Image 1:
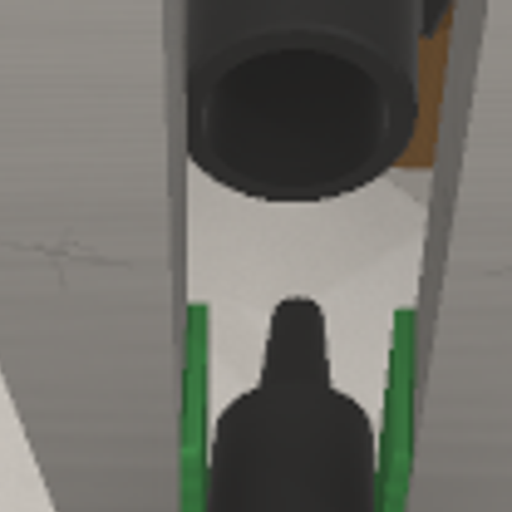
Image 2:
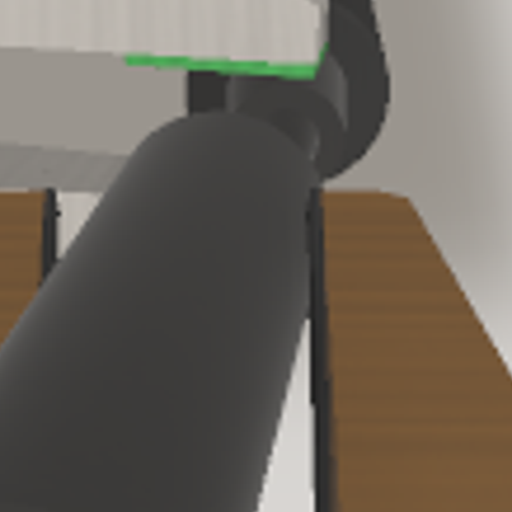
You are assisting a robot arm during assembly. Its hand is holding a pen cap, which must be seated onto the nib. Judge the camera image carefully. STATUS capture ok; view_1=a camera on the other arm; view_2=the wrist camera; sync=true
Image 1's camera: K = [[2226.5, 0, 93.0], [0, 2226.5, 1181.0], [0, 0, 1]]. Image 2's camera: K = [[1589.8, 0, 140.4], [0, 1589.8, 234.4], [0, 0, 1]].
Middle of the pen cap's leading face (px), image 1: [295, 121]
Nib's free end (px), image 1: [297, 315]
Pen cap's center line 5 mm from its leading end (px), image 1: [298, 53]
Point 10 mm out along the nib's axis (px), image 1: [302, 191]
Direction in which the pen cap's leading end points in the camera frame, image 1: [-0.06, 0.96, -0.28]
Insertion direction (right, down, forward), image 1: [-0.06, 0.92, -0.38]
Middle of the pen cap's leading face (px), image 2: [220, 214]
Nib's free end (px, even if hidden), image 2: [285, 176]
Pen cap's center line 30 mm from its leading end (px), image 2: [133, 408]
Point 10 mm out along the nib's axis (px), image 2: [285, 221]
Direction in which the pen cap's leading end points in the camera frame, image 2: [0.20, -0.34, 0.92]
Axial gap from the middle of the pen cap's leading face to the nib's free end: 11.0 mm
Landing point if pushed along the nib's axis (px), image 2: [227, 164]
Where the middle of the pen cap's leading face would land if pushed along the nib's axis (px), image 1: [289, 259]
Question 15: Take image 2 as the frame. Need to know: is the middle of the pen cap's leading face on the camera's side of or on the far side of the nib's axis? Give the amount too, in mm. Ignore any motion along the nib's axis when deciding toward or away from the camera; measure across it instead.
Camera's side, 0.6 mm
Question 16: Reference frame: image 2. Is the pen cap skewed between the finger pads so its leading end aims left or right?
Right
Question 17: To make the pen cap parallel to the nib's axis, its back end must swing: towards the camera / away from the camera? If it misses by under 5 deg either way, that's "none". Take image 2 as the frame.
none
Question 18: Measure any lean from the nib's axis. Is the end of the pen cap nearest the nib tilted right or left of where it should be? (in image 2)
right
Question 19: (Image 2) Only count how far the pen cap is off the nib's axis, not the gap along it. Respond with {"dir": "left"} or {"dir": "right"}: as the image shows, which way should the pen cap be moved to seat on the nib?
{"dir": "right"}
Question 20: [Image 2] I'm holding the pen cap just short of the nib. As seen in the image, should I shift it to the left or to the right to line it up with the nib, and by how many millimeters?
To the right, 4.4 mm
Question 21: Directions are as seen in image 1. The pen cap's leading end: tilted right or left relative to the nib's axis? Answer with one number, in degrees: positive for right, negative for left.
-0.3
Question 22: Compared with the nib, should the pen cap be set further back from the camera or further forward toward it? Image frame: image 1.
Further back
